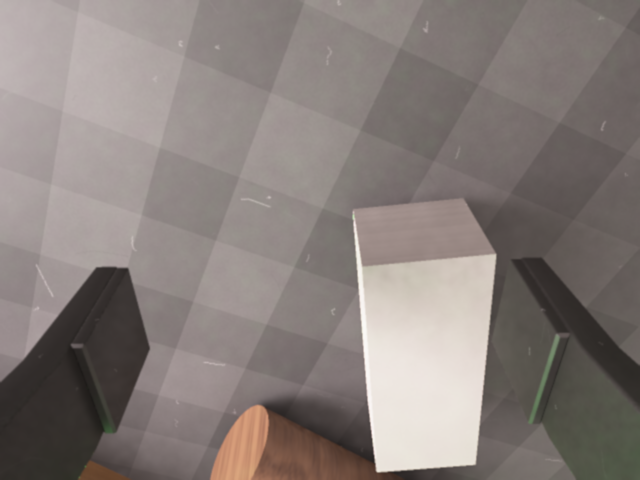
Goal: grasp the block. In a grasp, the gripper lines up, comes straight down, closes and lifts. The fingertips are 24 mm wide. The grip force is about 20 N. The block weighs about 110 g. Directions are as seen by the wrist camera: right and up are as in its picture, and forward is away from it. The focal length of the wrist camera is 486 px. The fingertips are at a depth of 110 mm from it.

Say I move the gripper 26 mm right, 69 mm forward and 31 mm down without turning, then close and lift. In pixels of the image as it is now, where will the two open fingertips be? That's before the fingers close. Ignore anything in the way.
(280, 367) and (501, 362)

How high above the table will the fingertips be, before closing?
16 mm

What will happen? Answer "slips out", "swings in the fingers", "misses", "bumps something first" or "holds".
holds
